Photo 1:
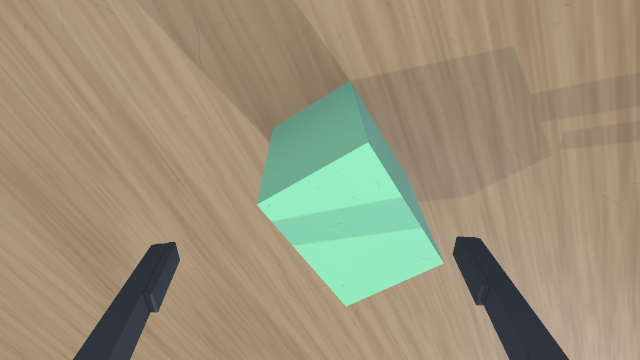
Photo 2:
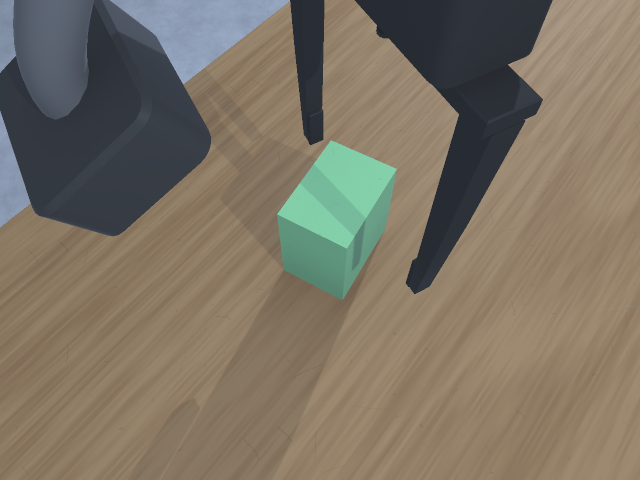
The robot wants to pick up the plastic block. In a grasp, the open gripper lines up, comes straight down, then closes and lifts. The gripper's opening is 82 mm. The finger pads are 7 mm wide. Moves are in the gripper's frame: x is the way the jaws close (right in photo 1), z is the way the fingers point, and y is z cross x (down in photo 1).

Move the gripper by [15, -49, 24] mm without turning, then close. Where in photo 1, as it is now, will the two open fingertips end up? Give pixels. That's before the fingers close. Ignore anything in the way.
[220, 62] and [507, 58]

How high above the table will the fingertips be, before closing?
28 mm

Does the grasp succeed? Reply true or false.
false

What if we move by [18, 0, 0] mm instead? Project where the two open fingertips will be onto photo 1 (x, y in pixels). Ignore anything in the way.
[239, 249] and [514, 243]

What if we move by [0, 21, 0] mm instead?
[191, 300] and [442, 295]
